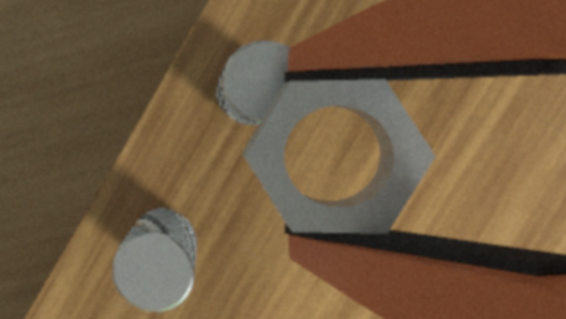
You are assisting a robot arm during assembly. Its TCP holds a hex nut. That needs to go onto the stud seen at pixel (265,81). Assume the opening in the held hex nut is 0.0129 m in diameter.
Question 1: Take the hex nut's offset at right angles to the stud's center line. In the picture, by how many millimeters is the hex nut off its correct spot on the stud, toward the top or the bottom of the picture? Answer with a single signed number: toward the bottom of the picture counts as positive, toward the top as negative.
+10 mm
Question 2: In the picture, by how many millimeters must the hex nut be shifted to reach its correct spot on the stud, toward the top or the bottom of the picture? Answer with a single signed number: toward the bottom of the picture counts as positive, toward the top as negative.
-10 mm
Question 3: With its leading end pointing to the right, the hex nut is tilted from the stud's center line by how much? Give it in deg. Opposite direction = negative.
-1
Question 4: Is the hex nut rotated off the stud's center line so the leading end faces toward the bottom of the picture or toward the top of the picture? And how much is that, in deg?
Up, 1°
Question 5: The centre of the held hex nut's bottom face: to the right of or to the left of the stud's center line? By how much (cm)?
Right, 0.8 cm
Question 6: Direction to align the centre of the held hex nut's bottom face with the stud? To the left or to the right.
Left
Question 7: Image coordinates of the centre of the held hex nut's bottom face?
(328, 153)
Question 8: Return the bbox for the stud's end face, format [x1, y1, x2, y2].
[223, 41, 309, 121]
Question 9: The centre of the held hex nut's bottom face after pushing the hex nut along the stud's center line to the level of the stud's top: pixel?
(325, 152)
